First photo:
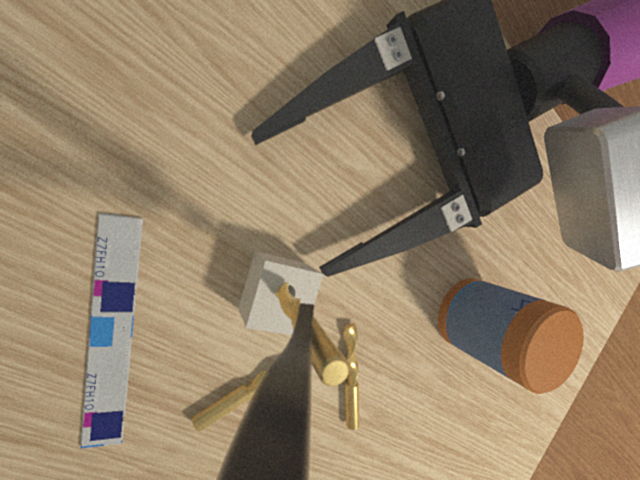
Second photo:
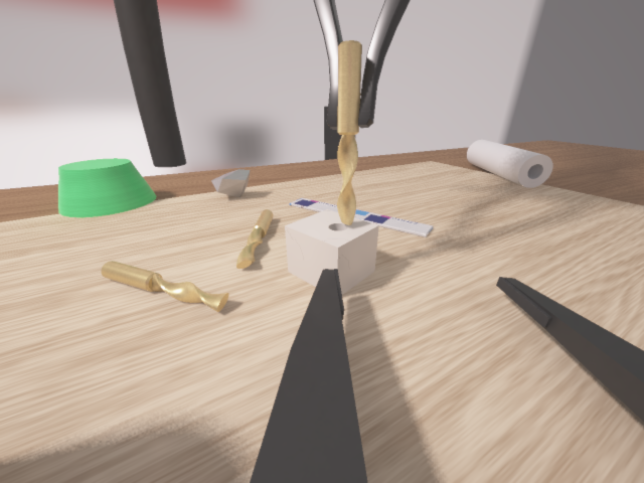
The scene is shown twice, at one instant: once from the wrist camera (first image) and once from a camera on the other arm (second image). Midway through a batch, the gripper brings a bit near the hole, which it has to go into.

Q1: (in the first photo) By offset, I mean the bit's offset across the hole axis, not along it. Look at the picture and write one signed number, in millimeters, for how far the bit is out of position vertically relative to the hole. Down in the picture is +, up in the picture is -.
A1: -3.3 mm
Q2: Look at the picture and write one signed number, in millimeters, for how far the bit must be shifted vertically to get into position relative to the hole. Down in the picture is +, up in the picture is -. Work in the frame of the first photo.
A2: +3.3 mm
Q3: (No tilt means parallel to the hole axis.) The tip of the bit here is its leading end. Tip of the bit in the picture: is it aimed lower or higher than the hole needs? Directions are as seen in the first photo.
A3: higher
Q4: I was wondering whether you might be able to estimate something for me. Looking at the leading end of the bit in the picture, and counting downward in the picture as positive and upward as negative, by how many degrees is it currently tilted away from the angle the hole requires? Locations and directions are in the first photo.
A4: -2°
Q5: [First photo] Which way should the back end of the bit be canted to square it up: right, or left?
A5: It should be canted right.
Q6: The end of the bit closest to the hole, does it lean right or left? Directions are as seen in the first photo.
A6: It leans right.
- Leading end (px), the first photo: (281, 289)
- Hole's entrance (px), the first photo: (286, 293)
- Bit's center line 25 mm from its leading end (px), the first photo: (293, 307)
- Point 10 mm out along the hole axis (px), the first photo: (292, 299)
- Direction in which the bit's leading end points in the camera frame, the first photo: [-0.31, -0.19, 0.93]
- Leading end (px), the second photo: (346, 222)
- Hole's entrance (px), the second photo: (338, 227)
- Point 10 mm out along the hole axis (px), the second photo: (338, 208)
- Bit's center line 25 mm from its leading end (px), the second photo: (347, 171)
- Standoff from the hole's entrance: 1.9 mm
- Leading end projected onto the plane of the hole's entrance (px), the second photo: (346, 225)
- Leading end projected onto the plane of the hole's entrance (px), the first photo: (280, 288)
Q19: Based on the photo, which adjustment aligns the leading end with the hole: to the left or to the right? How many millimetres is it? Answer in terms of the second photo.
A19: Left, 4.2 mm
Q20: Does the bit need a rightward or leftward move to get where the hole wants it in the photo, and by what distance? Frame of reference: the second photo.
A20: Leftward, 4.2 mm
